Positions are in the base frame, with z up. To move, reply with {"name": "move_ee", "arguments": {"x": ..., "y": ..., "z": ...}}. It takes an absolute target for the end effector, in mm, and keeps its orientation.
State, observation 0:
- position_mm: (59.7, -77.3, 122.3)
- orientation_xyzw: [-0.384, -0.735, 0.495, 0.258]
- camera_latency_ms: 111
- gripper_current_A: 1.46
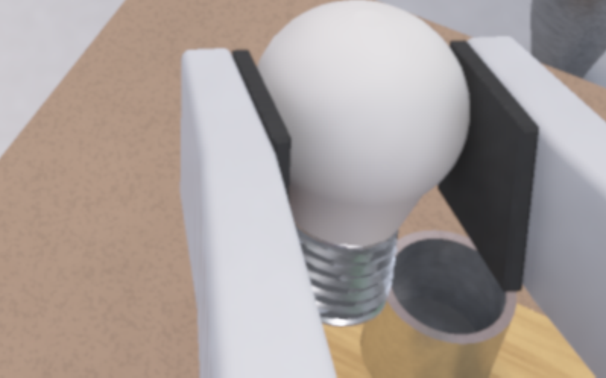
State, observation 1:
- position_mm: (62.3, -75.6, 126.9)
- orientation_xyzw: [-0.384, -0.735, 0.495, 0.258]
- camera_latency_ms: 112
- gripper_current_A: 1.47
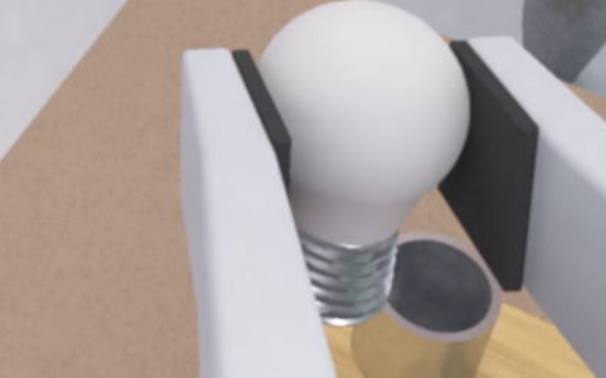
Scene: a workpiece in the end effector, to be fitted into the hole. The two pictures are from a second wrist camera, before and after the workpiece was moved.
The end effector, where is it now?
(62.3, -75.6, 126.9)
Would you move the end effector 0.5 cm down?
{"name": "move_ee", "arguments": {"x": 62.3, "y": -75.6, "z": 121.9}}
